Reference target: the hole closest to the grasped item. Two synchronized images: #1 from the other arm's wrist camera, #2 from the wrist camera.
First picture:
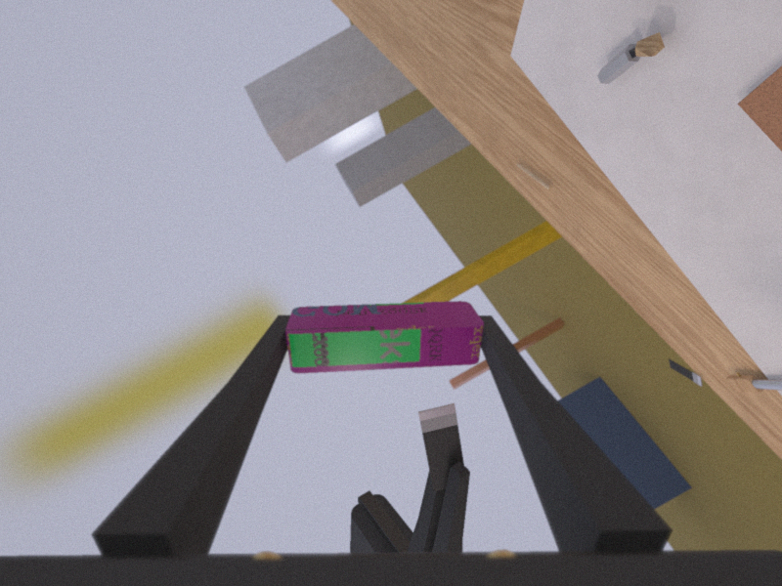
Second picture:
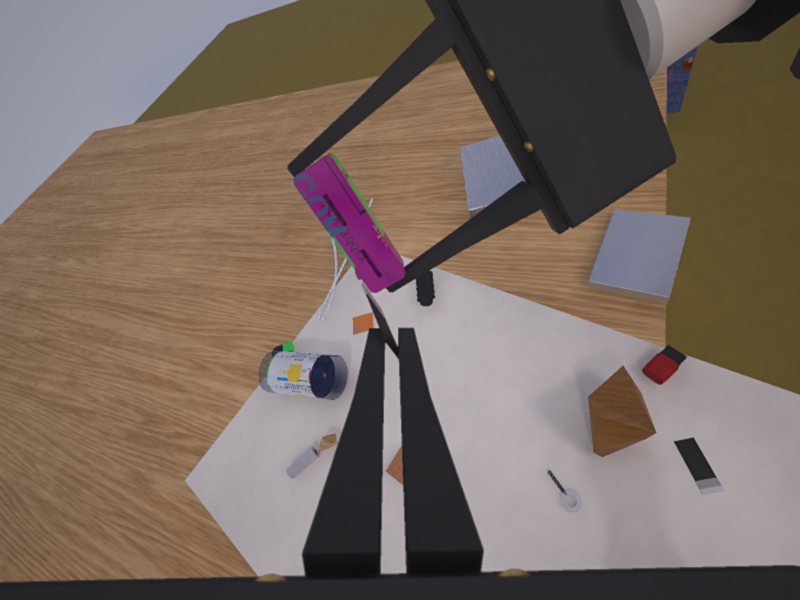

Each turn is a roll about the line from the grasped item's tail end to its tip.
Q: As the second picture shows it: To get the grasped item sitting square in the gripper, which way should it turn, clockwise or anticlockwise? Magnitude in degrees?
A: 29 deg clockwise
